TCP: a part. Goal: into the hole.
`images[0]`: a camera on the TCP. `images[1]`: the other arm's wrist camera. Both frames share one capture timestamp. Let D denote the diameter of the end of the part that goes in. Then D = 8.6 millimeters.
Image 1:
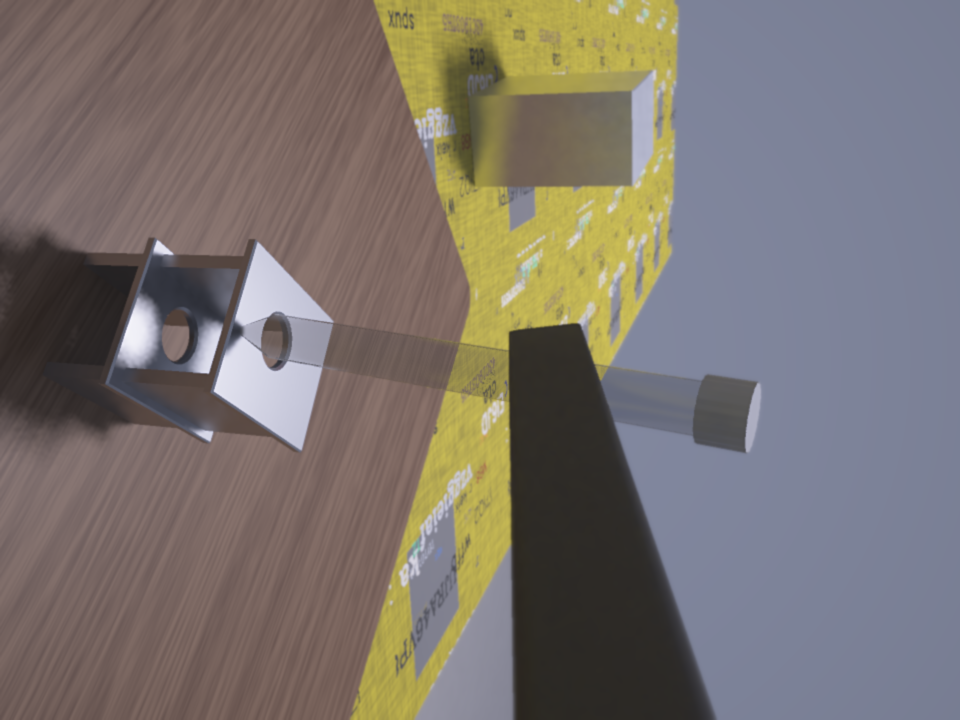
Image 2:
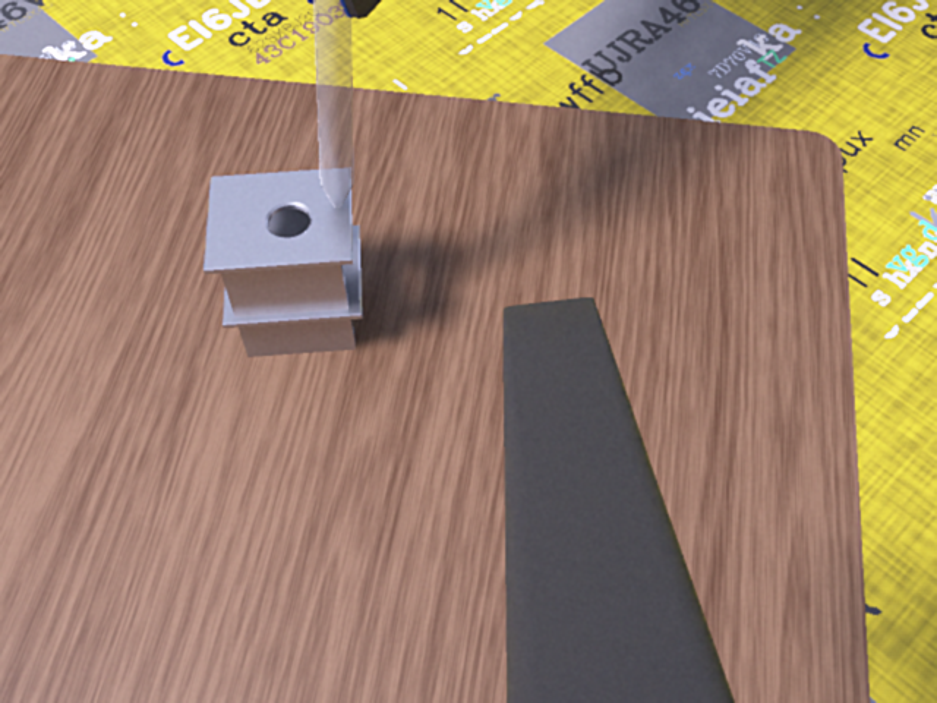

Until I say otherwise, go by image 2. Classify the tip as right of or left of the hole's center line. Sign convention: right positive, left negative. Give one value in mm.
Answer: 13
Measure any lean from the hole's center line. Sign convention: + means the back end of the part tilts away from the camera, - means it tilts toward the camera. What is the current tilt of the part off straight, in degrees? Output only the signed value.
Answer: +7
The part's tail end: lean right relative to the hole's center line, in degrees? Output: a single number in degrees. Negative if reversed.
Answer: 7
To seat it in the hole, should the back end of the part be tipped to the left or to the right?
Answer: left
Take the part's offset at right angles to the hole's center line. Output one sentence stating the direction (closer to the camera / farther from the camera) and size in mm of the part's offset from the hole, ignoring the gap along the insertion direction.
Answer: The part is 2 mm farther from the camera.
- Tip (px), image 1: x=243, y=330
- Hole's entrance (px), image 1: x=277, y=341
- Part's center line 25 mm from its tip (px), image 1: x=348, y=348
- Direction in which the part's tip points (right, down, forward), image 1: [-0.89, -0.15, 0.43]
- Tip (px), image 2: x=337, y=205
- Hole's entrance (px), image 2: x=288, y=219
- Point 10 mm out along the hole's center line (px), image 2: x=282, y=193
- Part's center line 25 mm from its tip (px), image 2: x=335, y=128
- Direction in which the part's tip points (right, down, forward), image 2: [-0.07, 0.68, 0.73]
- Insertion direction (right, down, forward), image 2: [0.02, 0.57, 0.82]
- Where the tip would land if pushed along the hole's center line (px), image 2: x=337, y=206
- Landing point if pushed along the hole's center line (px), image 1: x=242, y=330
